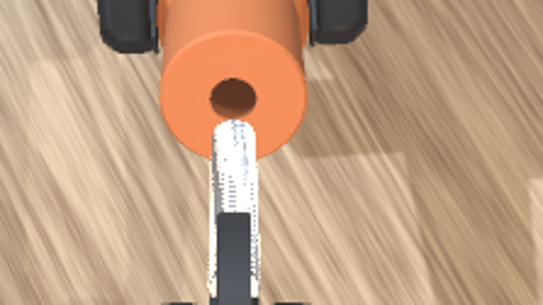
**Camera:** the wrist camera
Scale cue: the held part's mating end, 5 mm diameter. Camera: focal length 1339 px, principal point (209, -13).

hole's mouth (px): (233, 99)
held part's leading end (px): (233, 137)
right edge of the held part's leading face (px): (254, 137)
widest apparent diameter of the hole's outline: 47 px
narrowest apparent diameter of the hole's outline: 41 px
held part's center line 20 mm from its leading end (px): (234, 235)
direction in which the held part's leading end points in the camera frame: [0.01, -0.38, 0.92]
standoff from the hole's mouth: 9 mm
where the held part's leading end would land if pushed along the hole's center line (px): (233, 99)
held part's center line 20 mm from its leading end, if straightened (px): (234, 235)
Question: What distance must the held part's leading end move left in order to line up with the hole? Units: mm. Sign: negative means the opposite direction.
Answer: 0
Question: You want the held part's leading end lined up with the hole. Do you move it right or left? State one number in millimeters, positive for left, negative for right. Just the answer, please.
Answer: 0
